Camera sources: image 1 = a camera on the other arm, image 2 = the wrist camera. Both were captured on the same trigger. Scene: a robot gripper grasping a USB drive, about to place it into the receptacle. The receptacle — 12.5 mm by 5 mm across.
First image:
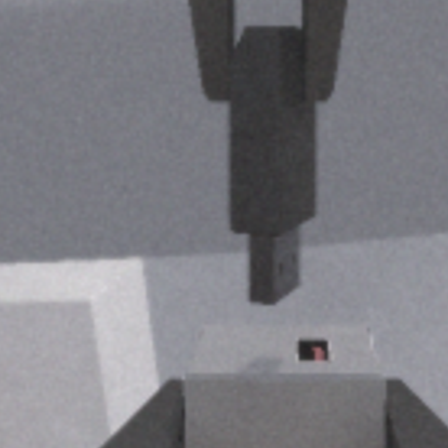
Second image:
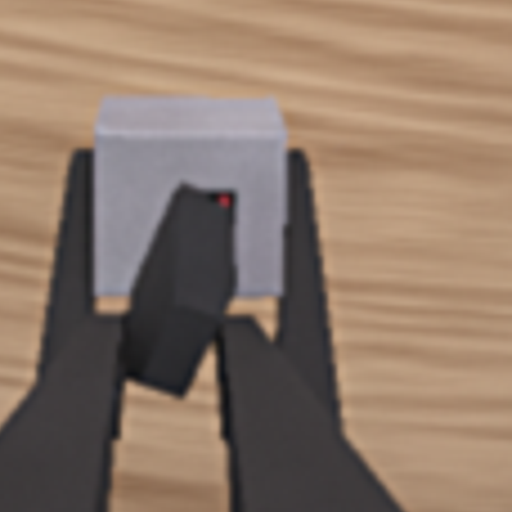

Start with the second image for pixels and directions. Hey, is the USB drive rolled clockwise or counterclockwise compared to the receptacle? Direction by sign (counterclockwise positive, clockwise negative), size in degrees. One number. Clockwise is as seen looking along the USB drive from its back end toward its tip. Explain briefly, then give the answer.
Across its tip, its midline runs from (165, 215) to (193, 225)
Matched to the receptacle, that would run from (164, 220) to (194, 220)
So it's rolled about 21° clockwise
Answer: -21
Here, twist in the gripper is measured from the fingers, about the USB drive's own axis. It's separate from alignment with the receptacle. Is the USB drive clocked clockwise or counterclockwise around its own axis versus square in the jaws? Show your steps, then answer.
Across its tip, its midline runs from (165, 215) to (193, 225)
Square in the fingers, that would run from (164, 220) to (194, 220)
So it's rolled about 21° clockwise
Answer: clockwise
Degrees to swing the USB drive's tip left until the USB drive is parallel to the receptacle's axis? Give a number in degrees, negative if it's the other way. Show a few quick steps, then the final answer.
Tip at (179, 220)
30 mm back along its center line: (179, 303)
If it were straight, that would be at (180, 292)
The difference has a component of 1.0 px left
At about 7.92 px/mm, that's 1.0 / 7.92 = 0.1 mm
Its back end leans asin(0.1 / 30) = 0° that way
Answer: 0
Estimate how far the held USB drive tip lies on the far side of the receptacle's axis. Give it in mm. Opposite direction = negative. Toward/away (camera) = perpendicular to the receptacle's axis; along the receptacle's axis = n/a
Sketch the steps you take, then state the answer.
The second image: tip at (179, 220), receptacle at (218, 227)
The first image: tip at (275, 294), receptacle at (313, 350)
Let g be the gap along the axis, d the offset away from the second image's camera, and s the offset to the right in the second image
s ≈ -5.9 mm
In the second image it looks -1.7 mm out along the axis: 0.32 g + 0.95 d + 0.04 s = -1.7
In the first image it looks 9.3 mm out along the axis: 0.95 g - 0.3 d + 0.03 s = 9.3
Solving: g = 8.6 mm, d = -4.4 mm
Answer: -4.4
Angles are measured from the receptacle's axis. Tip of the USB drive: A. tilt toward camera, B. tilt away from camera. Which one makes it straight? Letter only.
B
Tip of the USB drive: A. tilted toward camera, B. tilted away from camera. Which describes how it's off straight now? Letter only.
A
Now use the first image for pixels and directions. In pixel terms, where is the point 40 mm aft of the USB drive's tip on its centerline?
(274, 51)
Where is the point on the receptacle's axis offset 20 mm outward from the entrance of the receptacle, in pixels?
(313, 231)
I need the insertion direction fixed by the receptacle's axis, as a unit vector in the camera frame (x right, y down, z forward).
[0.00, 1.00, -0.06]
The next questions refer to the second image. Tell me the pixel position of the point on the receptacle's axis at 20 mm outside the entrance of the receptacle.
(222, 271)
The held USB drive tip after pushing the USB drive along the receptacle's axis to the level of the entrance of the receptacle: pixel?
(179, 203)
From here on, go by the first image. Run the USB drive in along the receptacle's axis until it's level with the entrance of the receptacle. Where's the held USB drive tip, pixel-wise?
(275, 343)
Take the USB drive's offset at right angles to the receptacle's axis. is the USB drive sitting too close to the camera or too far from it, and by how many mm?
too far from the camera, 4.0 mm
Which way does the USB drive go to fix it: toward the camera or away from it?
Toward the camera, 4.0 mm.
